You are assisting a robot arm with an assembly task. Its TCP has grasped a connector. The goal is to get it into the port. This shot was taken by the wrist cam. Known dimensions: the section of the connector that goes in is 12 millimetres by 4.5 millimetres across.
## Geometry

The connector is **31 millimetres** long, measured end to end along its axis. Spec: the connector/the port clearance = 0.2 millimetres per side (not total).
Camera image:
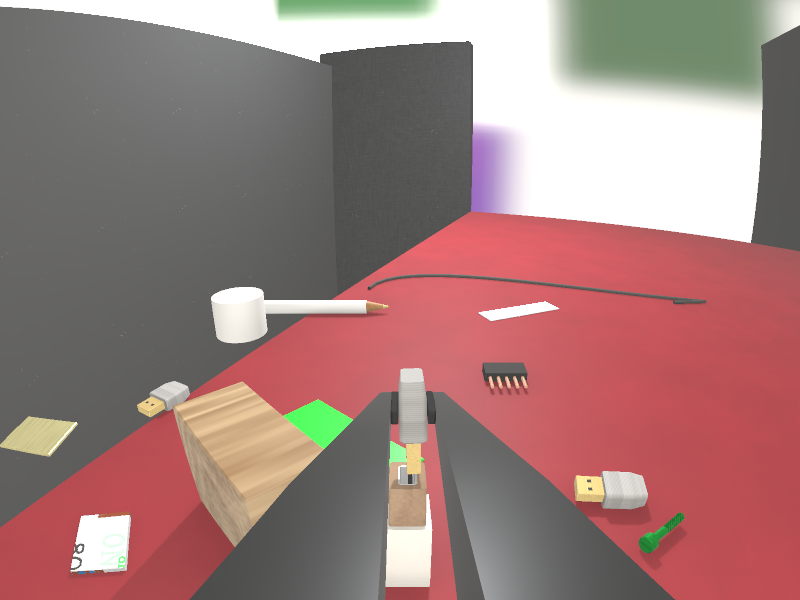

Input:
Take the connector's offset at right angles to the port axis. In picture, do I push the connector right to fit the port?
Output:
No
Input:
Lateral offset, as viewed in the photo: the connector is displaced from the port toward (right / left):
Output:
Right
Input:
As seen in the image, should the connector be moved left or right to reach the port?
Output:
Left
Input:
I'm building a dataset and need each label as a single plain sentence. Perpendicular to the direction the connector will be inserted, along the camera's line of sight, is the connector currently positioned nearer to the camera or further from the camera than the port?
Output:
It is positioned further from the camera.
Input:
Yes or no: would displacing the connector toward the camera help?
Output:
Yes
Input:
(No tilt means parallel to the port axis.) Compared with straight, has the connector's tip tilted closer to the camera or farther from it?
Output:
Farther from the camera.
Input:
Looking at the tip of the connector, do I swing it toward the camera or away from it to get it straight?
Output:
Toward
